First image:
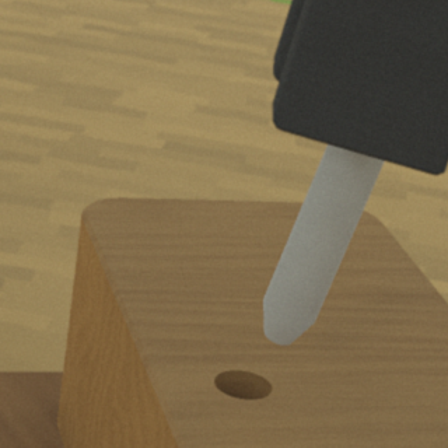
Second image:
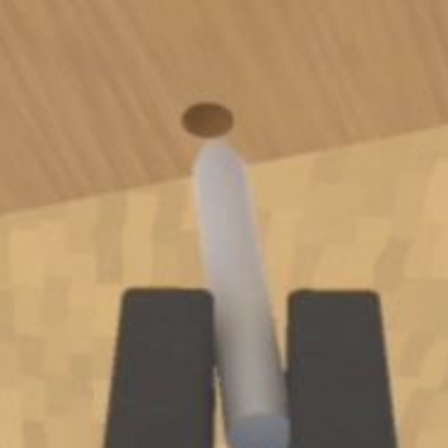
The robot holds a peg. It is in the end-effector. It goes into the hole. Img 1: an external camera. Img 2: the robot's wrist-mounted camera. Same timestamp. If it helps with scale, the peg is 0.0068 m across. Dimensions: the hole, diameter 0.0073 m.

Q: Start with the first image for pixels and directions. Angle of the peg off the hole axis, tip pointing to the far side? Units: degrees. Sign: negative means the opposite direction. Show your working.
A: If it were straight, the peg would be seen about 64° from end-on
It's seen about 59° from end-on
Its tail end leans 64 - 59 = 5° to the near side, so its tip points to the far side
=> 5
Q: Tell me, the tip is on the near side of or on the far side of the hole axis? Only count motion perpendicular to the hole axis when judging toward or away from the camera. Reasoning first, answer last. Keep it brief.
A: The first image: tip at (278, 335), hole at (243, 384)
The second image: tip at (216, 150), hole at (207, 120)
Let g be the gap along the axis, d the offset away from the first image's camera, and s the offset to the right in the first image
s ≈ 3.3 mm
In the first image it looks 6.5 mm out along the axis: 0.88 g + 0.47 d = 6.5
In the second image it looks 1.2 mm across the axis (right is positive): -1.0 d + 0.02 s = 1.2
Solving: g = 8.0 mm, d = -1.1 mm
=> Near side
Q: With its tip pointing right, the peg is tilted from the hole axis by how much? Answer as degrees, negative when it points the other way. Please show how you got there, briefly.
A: Tip at (278, 335)
20 mm back along its center line: (335, 200)
If it were straight, that would be at (302, 185)
The difference has a component of 34.8 px right
At about 8.52 px/mm, that's 34.8 / 8.52 = 4.1 mm
Its tail end leans asin(4.1 / 20) = 12° that way, so its tip points left
=> -12
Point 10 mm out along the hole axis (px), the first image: (254, 312)
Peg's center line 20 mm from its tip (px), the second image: (232, 258)
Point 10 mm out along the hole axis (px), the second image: (206, 178)
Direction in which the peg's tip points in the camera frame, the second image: [-0.10, -0.49, 0.86]
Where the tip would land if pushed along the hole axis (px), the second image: (216, 104)
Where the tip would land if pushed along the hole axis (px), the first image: (269, 393)
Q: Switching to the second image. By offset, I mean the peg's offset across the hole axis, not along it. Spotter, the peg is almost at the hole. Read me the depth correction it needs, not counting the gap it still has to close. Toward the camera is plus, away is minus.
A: -3.3 mm
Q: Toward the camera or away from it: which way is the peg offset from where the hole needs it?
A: Toward
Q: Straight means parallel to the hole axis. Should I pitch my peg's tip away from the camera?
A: No.
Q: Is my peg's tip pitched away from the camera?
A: Yes.
